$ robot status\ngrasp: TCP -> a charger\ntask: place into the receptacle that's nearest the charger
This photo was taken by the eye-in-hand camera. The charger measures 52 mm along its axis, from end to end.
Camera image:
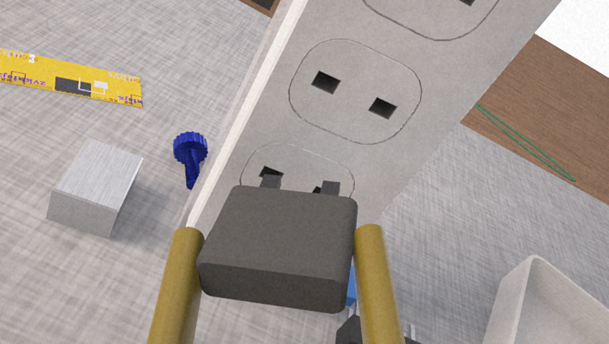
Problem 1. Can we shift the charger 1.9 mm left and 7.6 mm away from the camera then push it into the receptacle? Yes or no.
No. Tilt the charger's back end 9° right and 4° away from the camera, pivoting on its tip. Twist it 27° clockwise, as seen from its back end. Then make that move, and push it straight in.
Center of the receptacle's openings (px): [297, 184]
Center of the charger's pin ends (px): [302, 181]
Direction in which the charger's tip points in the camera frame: [0.18, -0.57, 0.80]
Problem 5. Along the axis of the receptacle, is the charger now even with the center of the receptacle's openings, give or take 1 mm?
No
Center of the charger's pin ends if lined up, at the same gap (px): [296, 196]
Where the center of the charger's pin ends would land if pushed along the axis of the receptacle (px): [302, 170]
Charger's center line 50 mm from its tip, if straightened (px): [296, 293]
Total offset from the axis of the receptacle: 7.9 mm
